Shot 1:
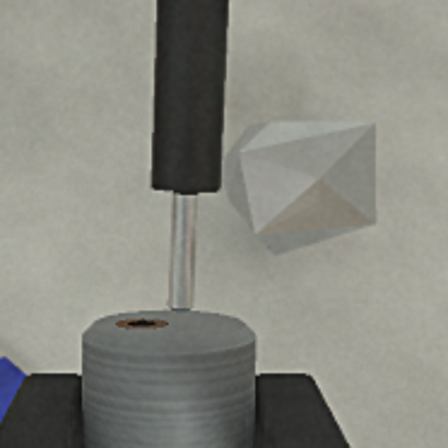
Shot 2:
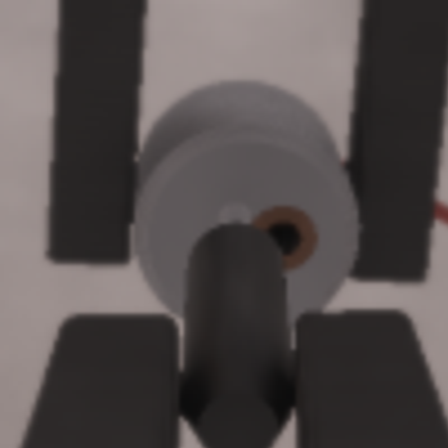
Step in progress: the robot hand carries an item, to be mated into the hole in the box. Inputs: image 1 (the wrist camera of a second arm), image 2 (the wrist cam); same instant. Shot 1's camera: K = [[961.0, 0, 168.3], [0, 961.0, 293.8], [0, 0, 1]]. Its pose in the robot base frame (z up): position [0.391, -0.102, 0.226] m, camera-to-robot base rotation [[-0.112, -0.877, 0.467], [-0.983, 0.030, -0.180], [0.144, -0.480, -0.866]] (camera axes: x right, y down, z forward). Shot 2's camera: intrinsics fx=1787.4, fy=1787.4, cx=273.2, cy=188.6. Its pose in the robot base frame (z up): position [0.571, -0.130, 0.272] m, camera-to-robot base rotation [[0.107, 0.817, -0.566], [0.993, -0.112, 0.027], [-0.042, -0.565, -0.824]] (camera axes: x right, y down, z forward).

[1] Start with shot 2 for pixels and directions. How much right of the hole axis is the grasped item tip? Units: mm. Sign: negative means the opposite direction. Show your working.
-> Tip at x=235, y=218, hole at x=282, y=238
Gap along the axis ≈ 2.7 mm
Pushed straight in, it lands at x=234, y=210
Its miss has a component of 43.5 px left
Scale that way ≈ 8.52 px/mm
Offset = 43.5 / 8.52 = 5.1 mm
So: -5.1

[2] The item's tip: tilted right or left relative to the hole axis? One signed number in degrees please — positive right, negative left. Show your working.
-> Tip at x=235, y=218
50 mm back along its center line: x=237, y=386
If it were straight, that would be at x=256, y=394
The difference has a component of 17.8 px left
At about 11.26 px/mm, that's 17.8 / 11.26 = 1.6 mm
Its back end leans asin(1.6 / 50) = 2° that way, so its tip points right
So: 2

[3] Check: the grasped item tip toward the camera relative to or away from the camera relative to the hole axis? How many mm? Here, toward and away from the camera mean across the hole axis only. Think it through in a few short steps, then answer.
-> Shot 2: tip at x=235, y=218, hole at x=282, y=238
Shot 1: tip at x=180, y=309, hole at x=141, y=323
Let g be the gap along the axis, d the offset away from shot 2's camera, and s the offset to the right in shot 2
s ≈ -5.1 mm
In shot 2 it looks -3.4 mm out along the axis: 0.33 g + 0.94 d + 0.03 s = -3.4
In shot 1 it looks 2.0 mm out along the axis: 0.98 g + 0.19 d - 0.04 s = 2.0
Solving: g = 2.7 mm, d = -4.4 mm
So: toward, 4.4 mm
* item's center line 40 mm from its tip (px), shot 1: x=191, y=35
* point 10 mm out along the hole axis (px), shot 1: x=141, y=259
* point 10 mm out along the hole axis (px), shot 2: x=288, y=267
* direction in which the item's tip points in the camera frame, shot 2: [-0.02, -0.28, 0.96]
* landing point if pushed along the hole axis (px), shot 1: x=180, y=327
